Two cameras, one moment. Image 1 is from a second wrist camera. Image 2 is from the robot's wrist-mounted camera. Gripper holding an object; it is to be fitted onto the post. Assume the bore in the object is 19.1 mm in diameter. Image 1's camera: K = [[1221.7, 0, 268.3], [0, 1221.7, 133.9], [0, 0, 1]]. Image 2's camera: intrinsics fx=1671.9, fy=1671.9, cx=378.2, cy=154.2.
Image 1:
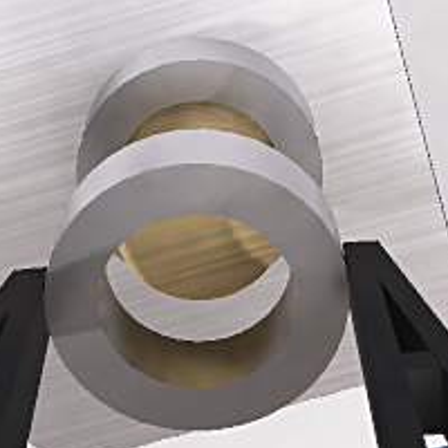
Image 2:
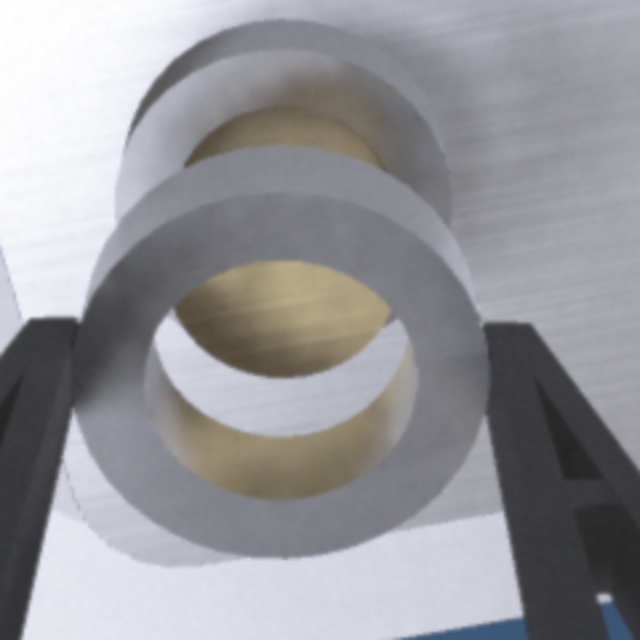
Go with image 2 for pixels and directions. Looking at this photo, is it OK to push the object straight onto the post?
Yes. It's lined up and straight, so push it straight on.
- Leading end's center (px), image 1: (198, 260)
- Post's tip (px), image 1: (199, 226)
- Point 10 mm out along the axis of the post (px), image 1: (198, 269)
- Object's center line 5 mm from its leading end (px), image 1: (198, 284)
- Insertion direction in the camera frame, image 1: [-0.05, -0.37, 0.93]
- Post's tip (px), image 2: (282, 277)
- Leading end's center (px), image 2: (281, 325)
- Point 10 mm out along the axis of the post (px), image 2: (281, 336)
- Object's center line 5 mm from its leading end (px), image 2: (281, 358)
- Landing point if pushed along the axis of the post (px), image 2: (282, 277)
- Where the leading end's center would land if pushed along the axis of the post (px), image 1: (199, 225)
